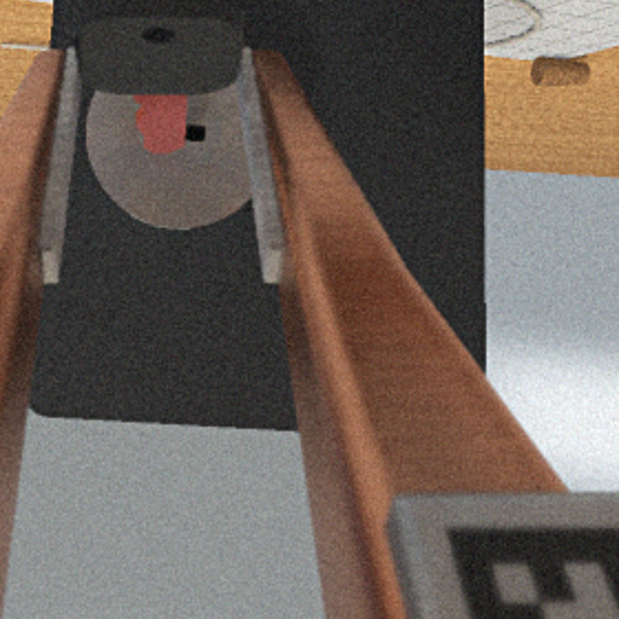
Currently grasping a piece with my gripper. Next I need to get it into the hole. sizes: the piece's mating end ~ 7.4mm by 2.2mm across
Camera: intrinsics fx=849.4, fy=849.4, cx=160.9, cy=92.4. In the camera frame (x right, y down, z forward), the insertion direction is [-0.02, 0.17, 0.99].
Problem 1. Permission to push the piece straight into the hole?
Not yet. Swing the piece's rear end 16° toward the bottom of the picture, pivoting on its tip. Turn it 3° clockwise, as seen from its rear end. Shift the piece 3.2 mm to the right and 2.5 mm toward the top of the picture. Then slide it straight in.
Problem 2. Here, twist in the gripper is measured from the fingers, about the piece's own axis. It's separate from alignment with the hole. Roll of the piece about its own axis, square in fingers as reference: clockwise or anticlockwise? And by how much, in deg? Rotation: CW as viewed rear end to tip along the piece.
0°
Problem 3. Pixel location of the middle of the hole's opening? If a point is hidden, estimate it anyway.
(180,132)
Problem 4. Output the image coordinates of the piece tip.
(160,147)
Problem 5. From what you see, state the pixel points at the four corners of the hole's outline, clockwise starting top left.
(156,122), (205,125), (204,141), (155,138)
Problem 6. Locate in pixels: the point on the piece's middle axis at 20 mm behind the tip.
(159,93)
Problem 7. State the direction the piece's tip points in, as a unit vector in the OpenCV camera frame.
[0.00, 0.43, 0.90]
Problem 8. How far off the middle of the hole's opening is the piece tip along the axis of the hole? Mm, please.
Unclear when looking along the axis: roughly 0 to 10 mm. A side view would help.
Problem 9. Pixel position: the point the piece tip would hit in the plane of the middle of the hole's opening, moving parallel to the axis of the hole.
(160,147)
